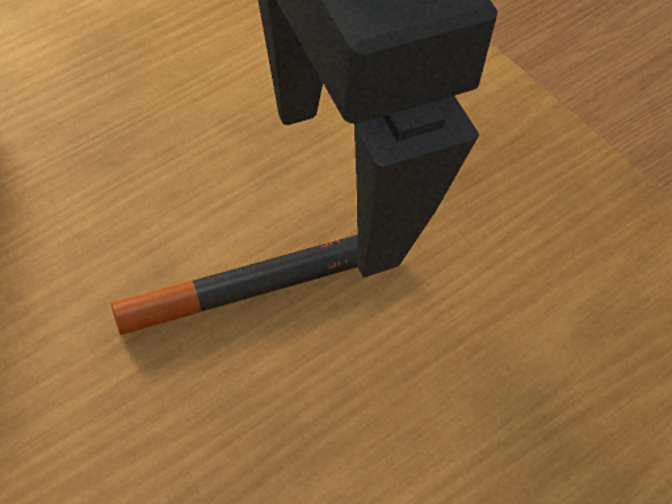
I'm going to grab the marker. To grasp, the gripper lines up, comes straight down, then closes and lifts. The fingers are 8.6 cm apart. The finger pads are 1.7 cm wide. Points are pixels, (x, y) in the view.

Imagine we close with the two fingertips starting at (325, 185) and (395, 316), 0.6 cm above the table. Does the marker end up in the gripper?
Yes
